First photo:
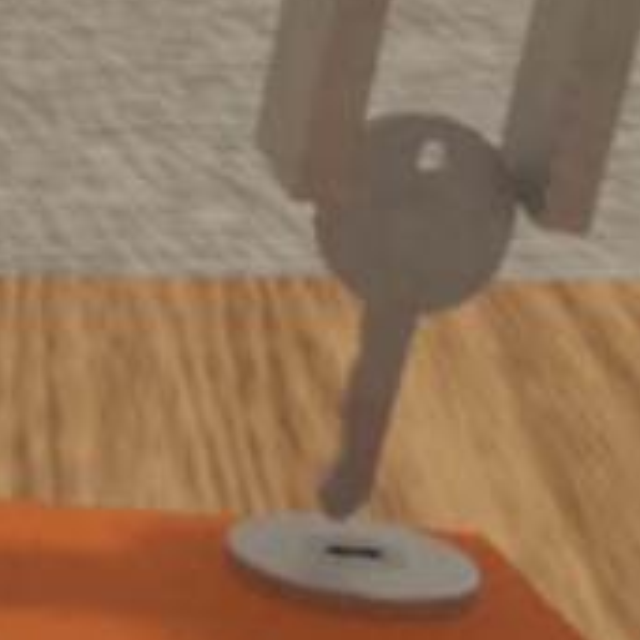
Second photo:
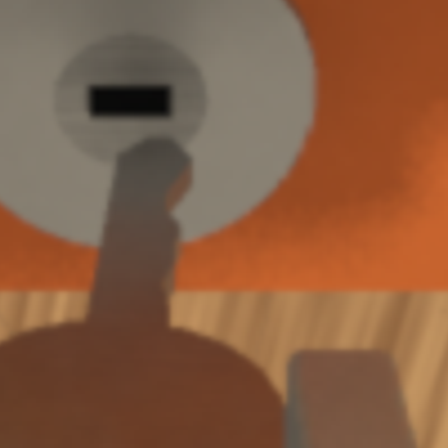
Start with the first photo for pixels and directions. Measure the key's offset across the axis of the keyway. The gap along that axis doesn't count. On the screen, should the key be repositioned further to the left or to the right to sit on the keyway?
It should be repositioned further to the right.
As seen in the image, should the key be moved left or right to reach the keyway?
Right
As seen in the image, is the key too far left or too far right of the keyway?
Too far left
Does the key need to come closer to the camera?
Yes.
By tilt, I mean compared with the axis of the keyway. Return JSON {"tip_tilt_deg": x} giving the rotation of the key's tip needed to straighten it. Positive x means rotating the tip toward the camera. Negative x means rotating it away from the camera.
{"tip_tilt_deg": -2}
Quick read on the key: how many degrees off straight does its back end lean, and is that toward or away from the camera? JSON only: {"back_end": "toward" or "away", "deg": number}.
{"back_end": "away", "deg": 2}
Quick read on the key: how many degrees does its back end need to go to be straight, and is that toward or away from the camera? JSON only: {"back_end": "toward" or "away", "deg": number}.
{"back_end": "toward", "deg": 2}
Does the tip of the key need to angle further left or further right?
Further right
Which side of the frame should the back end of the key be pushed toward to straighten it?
Left
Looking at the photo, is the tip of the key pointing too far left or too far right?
It's pointing too far left.
